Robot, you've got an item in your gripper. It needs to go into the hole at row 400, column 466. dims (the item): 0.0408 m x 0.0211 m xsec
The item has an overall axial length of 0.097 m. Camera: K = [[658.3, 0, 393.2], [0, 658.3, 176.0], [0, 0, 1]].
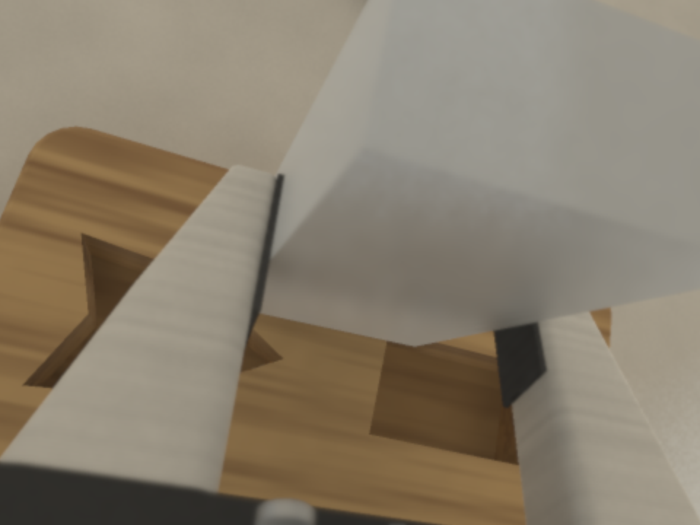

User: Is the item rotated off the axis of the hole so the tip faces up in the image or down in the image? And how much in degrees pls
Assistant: 0 deg

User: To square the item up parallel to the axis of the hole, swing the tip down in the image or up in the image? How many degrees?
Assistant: 0 deg

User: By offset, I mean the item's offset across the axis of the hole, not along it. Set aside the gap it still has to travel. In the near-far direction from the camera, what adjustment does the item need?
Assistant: Move it farther from the camera.

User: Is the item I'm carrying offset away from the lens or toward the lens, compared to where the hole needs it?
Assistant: It's offset toward the lens.

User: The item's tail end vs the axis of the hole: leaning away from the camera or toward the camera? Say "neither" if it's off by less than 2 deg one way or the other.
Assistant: neither

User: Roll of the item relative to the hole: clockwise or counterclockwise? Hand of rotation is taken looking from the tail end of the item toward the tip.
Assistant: counterclockwise

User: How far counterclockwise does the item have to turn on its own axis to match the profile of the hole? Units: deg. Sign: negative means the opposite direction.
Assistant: -2

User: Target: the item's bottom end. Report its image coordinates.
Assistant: (335, 279)

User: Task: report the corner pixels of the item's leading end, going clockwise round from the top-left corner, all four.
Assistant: (256, 211), (428, 254), (414, 346), (231, 307)

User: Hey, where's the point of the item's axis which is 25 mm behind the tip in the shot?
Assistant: (368, 257)

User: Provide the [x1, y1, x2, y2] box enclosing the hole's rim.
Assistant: [369, 330, 551, 470]

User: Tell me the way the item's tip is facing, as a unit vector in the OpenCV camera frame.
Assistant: [-0.32, 0.30, 0.90]

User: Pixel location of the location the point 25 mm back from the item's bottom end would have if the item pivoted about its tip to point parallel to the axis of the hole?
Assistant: (369, 258)

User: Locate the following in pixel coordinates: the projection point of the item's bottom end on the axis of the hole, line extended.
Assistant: (466, 400)

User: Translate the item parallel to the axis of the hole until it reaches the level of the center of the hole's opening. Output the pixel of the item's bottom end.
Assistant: (335, 279)
